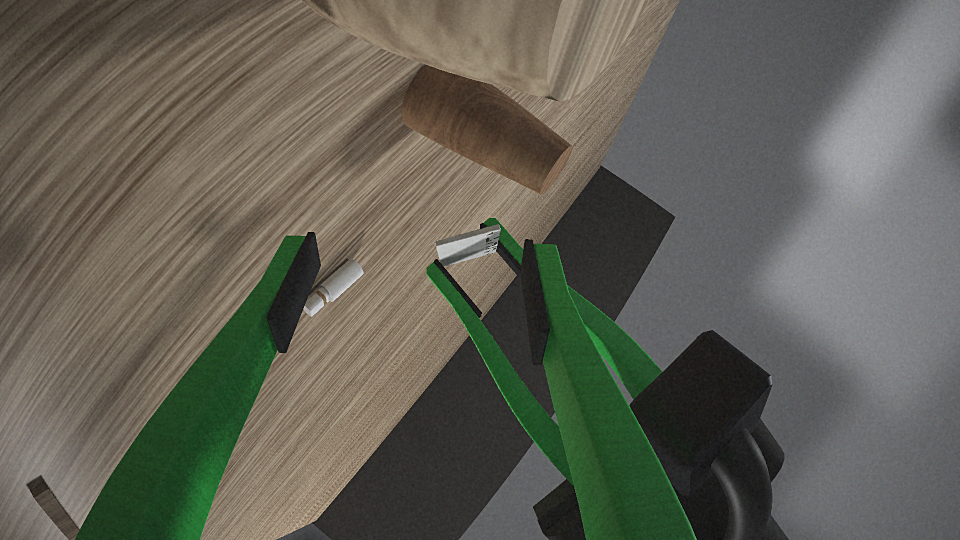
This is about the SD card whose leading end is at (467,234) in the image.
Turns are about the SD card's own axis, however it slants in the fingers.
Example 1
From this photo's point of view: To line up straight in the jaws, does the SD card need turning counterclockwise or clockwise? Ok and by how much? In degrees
counterclockwise, 24°
